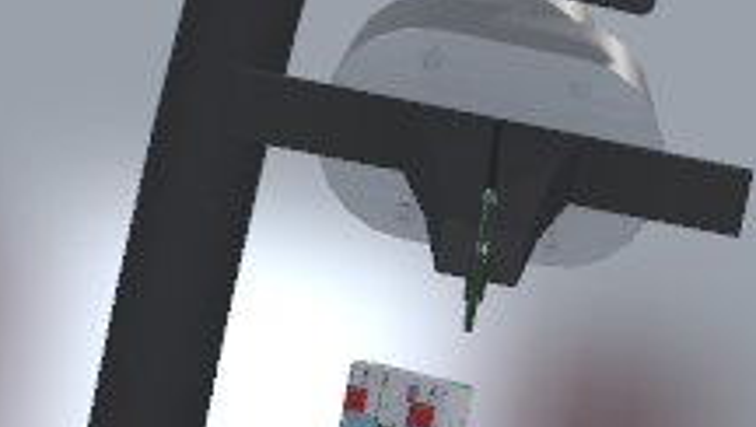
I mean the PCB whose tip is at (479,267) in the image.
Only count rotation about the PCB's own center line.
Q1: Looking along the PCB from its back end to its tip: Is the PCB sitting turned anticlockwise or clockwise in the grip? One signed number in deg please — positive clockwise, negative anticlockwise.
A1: 0.0
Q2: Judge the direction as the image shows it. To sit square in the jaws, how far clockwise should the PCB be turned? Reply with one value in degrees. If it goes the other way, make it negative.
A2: 0.0
